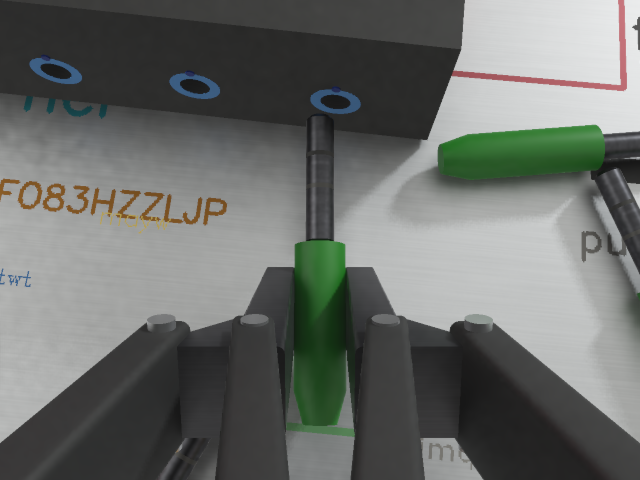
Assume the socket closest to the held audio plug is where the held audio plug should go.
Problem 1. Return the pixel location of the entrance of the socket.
x=335, y=101
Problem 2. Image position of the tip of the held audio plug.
x=320, y=117
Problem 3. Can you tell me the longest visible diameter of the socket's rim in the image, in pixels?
30 px
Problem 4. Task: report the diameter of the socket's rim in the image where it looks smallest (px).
14 px
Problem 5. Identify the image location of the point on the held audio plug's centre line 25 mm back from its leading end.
x=320, y=223
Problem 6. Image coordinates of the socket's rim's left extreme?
x=320, y=99
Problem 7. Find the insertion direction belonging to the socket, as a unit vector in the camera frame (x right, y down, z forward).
[0.12, -0.96, 0.27]
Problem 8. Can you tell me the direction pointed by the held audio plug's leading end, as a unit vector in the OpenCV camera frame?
[0.00, -0.98, 0.19]
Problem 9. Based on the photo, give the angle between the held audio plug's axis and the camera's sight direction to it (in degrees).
69°
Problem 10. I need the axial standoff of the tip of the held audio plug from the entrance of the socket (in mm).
5 mm
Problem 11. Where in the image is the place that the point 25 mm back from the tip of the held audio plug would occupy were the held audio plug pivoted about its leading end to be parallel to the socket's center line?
x=306, y=220
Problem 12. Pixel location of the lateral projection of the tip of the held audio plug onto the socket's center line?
x=333, y=121
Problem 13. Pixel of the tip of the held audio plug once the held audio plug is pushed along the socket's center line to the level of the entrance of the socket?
x=322, y=97
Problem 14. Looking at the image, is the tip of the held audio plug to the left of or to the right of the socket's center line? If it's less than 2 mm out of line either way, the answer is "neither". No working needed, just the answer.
left
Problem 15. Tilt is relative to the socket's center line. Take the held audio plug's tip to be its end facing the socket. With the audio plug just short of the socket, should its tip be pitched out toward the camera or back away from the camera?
Back away from the camera
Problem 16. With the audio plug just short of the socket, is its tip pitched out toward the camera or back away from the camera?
Out toward the camera
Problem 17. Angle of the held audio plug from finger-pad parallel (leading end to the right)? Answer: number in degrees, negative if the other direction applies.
0
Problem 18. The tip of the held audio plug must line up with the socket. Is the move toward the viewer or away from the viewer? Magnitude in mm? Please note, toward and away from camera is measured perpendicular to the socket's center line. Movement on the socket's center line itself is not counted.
away, 1 mm
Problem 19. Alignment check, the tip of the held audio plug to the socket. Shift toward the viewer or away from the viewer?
away
